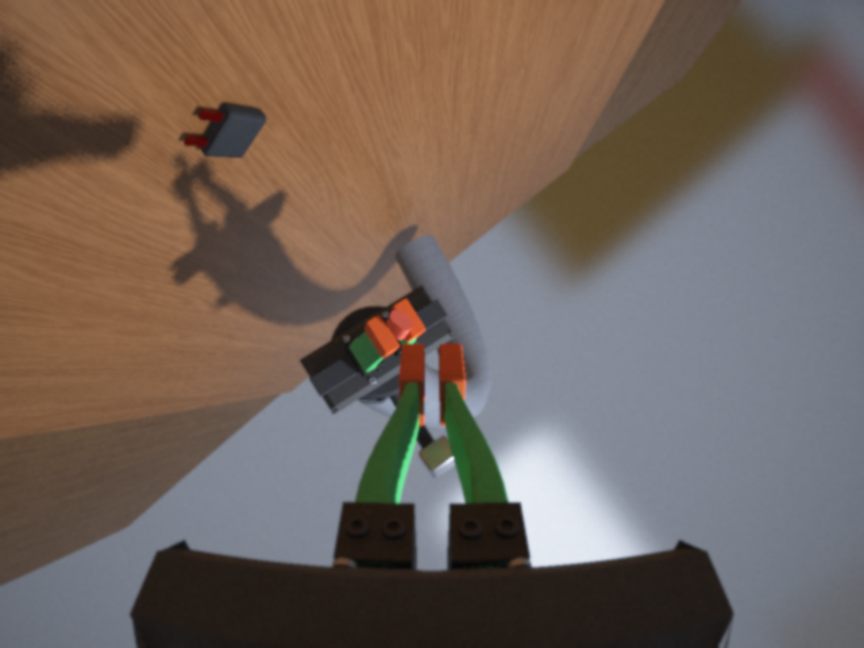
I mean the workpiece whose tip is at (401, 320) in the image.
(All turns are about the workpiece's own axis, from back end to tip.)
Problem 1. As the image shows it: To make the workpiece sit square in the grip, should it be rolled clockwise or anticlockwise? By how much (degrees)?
Clockwise, 19°

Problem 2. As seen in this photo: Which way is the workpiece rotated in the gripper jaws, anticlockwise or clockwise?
Anticlockwise

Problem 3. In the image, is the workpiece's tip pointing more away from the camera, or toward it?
Toward

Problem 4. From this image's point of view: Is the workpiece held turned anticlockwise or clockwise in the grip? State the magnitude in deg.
Anticlockwise, 19°

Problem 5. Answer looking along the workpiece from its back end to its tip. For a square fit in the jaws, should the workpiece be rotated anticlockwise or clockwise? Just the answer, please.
Anticlockwise
